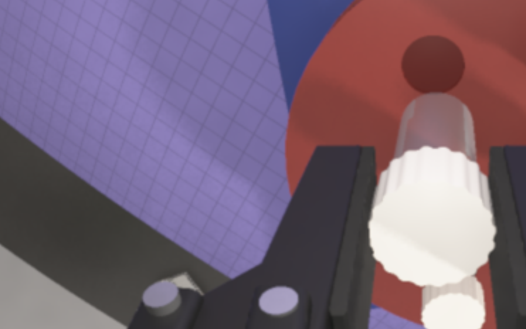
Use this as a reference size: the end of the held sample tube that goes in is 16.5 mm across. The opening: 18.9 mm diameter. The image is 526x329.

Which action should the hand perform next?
It's lined up and straight, so push it straight in.

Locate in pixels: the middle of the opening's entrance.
(433, 65)

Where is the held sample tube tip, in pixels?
(436, 124)

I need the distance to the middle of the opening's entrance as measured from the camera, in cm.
17.4 cm

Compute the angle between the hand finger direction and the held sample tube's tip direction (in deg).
4

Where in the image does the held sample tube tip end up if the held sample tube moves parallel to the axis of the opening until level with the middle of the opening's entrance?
(435, 66)

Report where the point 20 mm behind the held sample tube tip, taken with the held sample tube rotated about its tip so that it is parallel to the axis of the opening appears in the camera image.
(437, 165)
